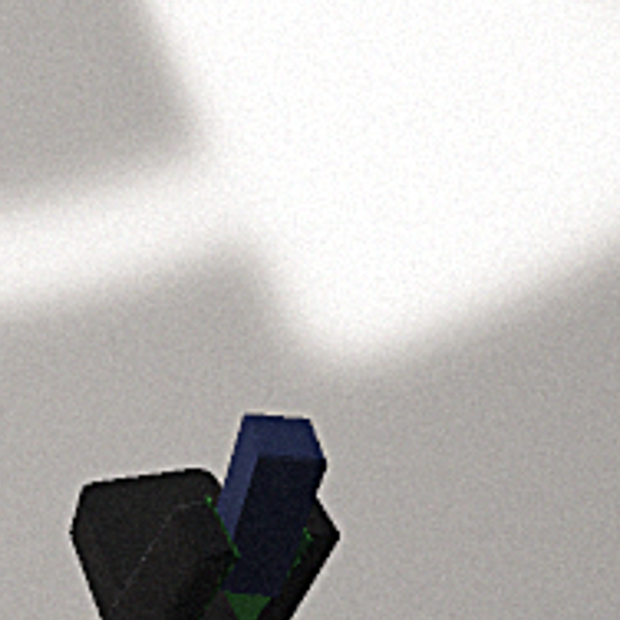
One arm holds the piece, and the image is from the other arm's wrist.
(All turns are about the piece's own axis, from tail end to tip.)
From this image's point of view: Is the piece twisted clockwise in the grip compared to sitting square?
Yes

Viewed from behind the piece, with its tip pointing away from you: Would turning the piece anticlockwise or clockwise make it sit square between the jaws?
Clockwise

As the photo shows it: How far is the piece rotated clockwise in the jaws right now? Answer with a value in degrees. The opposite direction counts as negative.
20

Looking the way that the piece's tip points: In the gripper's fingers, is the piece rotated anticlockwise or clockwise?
Anticlockwise
